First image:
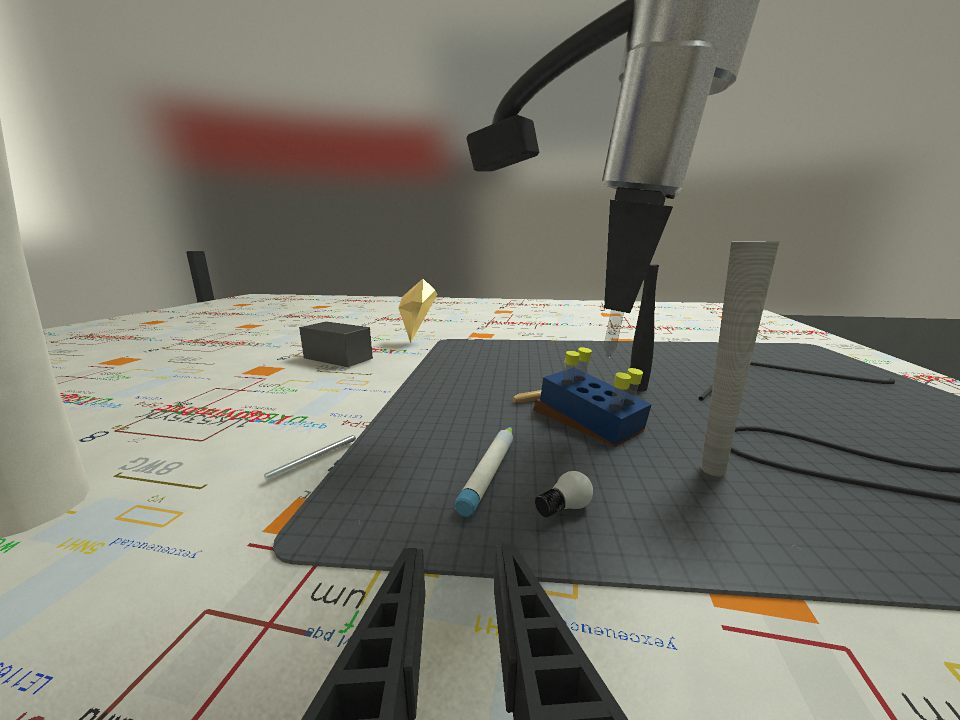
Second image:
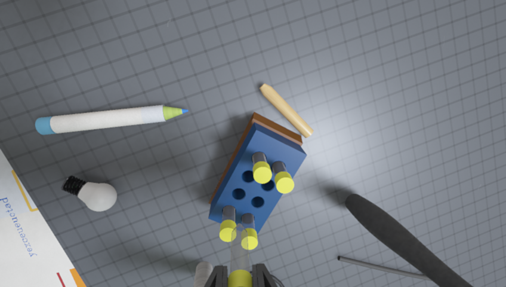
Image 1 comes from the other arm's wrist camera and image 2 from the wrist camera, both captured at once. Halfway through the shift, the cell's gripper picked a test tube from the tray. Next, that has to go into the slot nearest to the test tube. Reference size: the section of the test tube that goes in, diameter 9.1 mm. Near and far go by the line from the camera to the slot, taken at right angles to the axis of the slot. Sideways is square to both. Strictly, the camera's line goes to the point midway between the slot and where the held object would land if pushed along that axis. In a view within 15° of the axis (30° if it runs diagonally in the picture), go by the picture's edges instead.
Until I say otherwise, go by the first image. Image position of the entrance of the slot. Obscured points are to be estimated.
(598, 398)
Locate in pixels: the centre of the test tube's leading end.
(607, 356)
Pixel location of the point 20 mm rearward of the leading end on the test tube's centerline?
(613, 331)
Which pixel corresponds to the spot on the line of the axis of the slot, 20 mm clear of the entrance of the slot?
(603, 375)
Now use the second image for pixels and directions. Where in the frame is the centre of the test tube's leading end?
(239, 224)
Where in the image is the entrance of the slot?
(238, 194)
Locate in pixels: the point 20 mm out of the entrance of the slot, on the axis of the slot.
(238, 210)
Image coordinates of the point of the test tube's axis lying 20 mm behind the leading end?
(239, 249)
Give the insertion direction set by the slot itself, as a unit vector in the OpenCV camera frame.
[-0.07, -0.33, 0.94]
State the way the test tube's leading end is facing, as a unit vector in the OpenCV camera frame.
[-0.07, -0.33, 0.94]
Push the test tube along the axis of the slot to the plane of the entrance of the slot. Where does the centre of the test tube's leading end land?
(238, 194)
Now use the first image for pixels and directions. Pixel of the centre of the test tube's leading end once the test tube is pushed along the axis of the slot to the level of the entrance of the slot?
(598, 398)
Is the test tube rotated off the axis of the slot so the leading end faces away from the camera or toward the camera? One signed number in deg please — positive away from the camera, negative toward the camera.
0
